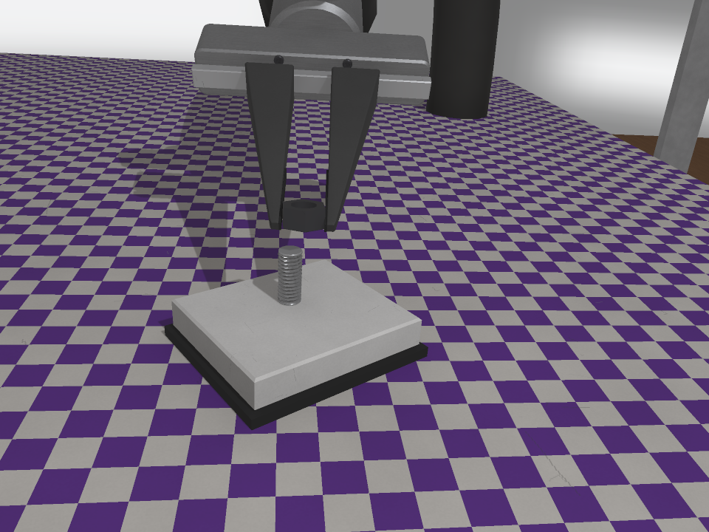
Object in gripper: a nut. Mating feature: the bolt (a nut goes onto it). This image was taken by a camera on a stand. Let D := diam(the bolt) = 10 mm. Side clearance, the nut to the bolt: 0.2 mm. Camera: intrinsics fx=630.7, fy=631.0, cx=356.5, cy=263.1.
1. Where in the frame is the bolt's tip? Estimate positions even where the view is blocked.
[290, 250]

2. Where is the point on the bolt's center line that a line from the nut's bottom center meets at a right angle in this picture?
[290, 226]

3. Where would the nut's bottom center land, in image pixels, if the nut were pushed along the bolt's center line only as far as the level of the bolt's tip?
[302, 249]

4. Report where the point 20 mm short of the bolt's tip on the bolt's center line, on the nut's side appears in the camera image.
[291, 202]

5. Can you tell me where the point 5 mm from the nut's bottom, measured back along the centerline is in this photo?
[303, 213]

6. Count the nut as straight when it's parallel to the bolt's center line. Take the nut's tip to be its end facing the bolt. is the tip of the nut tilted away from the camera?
no

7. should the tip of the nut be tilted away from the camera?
yes

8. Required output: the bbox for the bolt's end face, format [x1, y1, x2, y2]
[278, 245, 302, 255]

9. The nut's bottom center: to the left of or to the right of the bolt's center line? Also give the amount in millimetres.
Right, 4.9 mm

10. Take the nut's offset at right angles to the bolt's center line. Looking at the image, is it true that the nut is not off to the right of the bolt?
No

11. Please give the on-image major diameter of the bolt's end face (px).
24 px

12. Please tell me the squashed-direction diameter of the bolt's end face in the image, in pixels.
10 px

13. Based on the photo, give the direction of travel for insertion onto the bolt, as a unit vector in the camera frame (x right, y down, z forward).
[-0.06, 0.90, 0.42]

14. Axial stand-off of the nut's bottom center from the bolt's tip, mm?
10.3 mm

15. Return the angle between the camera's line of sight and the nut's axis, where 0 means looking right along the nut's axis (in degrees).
73°

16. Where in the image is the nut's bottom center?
[303, 225]

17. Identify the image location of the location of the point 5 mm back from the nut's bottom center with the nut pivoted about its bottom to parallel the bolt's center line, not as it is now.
[303, 213]
